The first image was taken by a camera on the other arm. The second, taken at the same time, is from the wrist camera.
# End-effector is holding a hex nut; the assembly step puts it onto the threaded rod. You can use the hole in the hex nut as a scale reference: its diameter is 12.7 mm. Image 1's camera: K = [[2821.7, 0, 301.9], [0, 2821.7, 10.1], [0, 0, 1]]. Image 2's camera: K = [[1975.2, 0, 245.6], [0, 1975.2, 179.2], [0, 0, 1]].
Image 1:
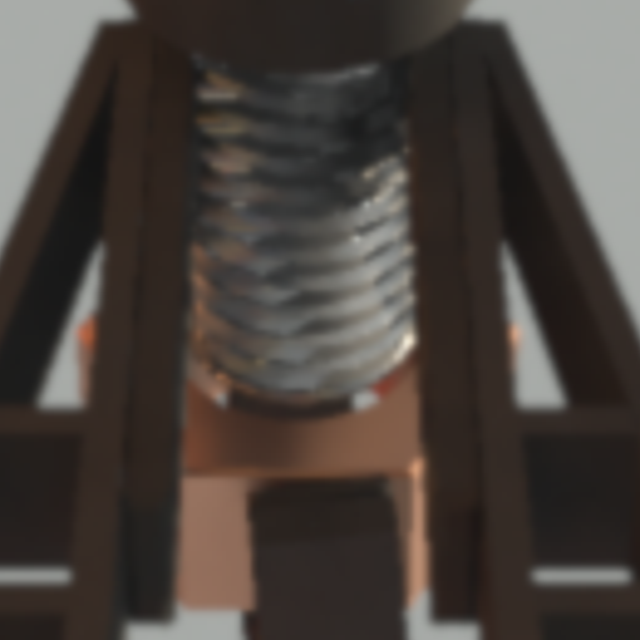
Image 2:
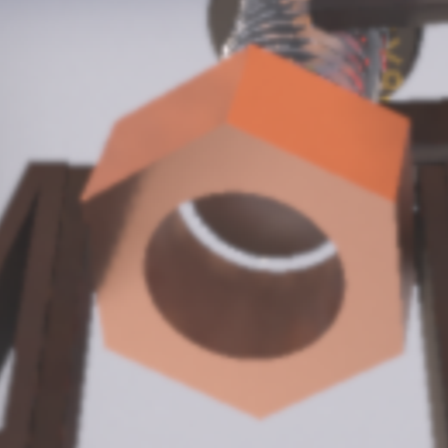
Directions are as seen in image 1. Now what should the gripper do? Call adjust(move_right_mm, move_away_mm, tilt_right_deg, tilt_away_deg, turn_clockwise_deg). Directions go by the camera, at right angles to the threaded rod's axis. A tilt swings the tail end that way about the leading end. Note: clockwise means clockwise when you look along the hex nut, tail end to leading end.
adjust(0.1, 0.0, 0, 0, 0)

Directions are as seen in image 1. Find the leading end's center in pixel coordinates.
(297, 326)

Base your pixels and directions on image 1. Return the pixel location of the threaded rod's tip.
(299, 323)

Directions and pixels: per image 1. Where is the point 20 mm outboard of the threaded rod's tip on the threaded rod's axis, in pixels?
(299, 581)

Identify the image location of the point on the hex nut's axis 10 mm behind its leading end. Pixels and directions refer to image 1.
(297, 460)

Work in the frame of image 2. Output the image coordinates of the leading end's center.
(268, 190)

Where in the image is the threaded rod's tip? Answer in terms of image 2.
(268, 190)

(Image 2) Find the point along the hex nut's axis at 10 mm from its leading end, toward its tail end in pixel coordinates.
(244, 276)

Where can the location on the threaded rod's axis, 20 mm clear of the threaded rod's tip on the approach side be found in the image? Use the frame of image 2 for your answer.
(217, 375)

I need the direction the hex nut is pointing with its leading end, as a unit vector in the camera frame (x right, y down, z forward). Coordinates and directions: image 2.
[0.16, -0.53, 0.84]

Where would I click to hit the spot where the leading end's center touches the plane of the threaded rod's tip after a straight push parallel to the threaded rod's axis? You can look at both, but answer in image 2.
(268, 189)

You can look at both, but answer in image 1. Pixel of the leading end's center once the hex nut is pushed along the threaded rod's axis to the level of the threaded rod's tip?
(297, 324)
